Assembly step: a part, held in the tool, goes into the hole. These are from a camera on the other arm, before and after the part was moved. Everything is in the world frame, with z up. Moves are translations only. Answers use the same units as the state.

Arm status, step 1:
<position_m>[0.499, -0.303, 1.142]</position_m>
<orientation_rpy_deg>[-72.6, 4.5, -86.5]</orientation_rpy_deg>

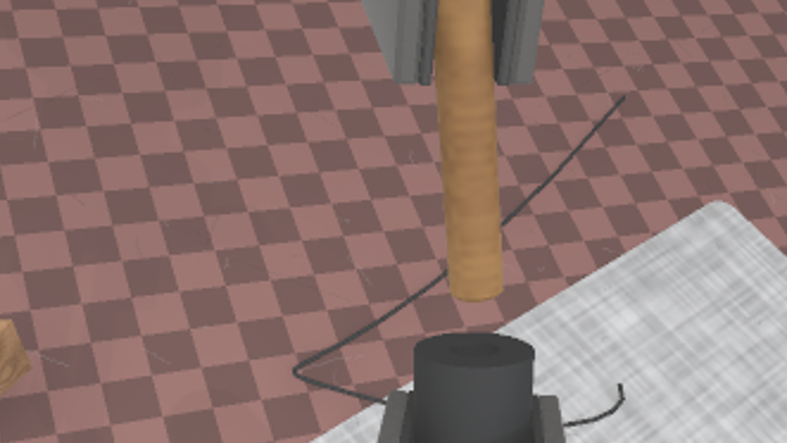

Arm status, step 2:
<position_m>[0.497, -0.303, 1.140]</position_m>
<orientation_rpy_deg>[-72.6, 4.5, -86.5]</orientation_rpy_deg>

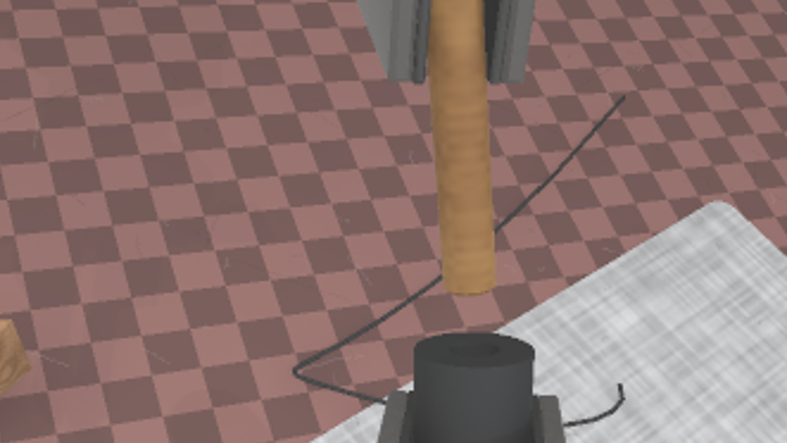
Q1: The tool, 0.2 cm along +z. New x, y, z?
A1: [0.497, -0.303, 1.142]

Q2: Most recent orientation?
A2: [-72.6, 4.5, -86.5]
